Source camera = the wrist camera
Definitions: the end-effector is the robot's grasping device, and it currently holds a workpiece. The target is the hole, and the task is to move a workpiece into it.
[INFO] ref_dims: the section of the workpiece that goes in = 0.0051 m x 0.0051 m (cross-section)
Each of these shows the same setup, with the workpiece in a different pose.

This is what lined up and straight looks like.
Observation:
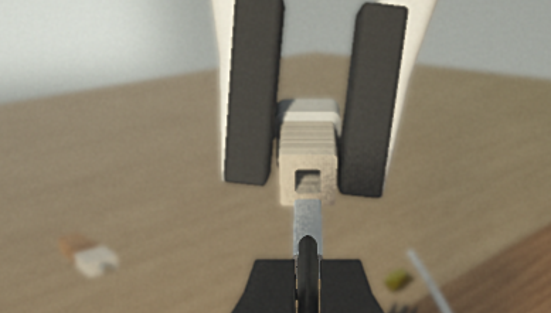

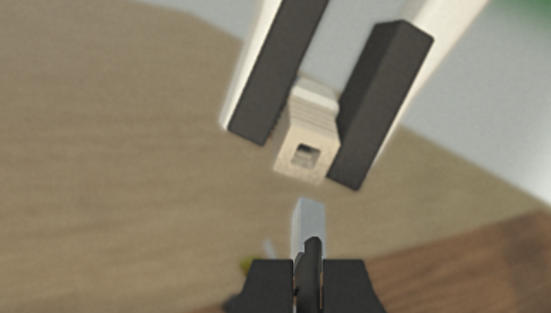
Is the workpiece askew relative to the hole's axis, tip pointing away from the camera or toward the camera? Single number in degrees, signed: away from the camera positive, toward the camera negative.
2
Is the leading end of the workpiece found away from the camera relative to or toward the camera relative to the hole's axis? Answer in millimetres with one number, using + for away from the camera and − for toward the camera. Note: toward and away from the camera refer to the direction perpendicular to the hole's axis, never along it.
-1.5
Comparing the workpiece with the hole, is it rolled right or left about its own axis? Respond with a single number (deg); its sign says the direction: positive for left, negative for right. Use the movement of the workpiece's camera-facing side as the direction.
2
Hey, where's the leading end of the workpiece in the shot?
(307, 210)

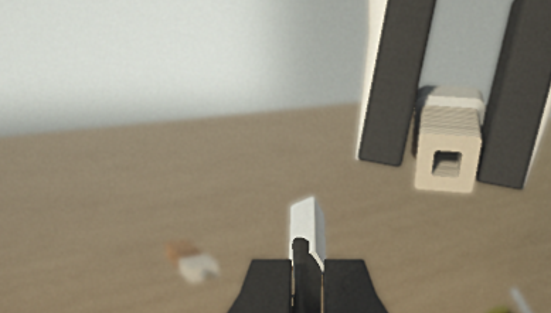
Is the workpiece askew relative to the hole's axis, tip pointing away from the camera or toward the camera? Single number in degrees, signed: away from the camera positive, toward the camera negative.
-2
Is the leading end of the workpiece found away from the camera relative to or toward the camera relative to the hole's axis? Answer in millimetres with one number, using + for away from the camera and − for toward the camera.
8.6
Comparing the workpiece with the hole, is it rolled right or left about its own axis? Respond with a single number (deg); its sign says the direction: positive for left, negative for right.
26
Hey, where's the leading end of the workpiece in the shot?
(307, 210)

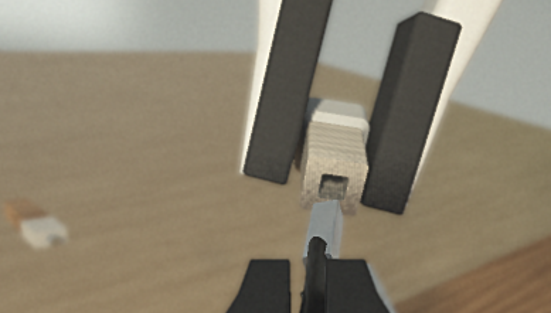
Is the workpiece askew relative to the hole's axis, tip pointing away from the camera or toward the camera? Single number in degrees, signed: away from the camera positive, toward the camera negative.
1
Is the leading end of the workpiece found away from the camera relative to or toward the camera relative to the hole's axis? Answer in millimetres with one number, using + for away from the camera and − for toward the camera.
2.4
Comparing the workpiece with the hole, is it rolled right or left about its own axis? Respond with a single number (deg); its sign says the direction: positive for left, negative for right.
23
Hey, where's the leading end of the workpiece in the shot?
(328, 212)

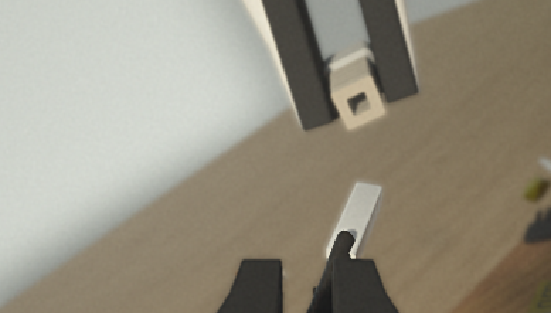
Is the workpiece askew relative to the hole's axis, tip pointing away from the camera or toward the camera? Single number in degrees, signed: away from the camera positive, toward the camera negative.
-6
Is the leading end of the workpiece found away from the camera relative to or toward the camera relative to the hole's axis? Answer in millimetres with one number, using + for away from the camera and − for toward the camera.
-9.3
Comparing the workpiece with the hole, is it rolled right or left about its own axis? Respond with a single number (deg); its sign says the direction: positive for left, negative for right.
-26
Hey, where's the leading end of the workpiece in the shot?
(369, 194)

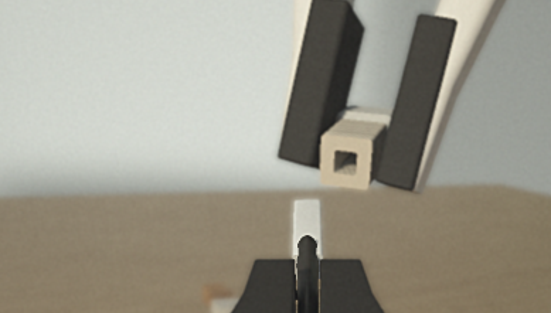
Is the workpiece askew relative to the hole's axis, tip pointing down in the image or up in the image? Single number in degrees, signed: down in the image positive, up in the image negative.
-10
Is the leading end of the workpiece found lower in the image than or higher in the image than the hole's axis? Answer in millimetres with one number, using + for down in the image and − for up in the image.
1.2
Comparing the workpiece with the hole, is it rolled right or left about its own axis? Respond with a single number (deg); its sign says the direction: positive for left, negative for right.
1
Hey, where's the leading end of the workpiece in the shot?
(307, 210)

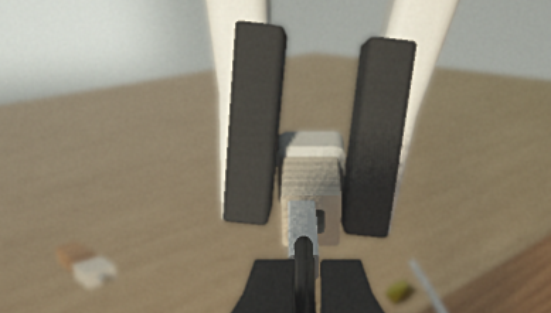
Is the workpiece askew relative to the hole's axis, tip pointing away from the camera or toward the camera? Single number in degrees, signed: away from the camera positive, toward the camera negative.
0
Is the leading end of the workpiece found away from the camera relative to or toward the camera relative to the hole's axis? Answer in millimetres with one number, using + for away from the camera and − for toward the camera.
-3.1
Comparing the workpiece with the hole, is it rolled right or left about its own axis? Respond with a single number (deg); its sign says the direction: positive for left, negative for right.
0
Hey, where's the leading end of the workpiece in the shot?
(301, 211)

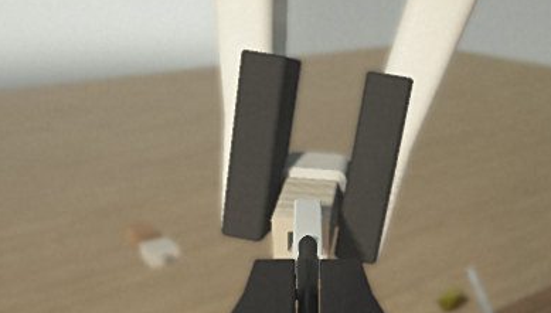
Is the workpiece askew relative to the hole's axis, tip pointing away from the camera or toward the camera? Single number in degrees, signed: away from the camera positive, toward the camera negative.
3
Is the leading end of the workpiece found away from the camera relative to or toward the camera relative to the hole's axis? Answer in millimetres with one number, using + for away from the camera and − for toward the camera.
-10.1
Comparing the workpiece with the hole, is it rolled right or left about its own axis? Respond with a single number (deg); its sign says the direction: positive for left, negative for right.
0
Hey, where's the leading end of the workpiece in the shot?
(307, 210)
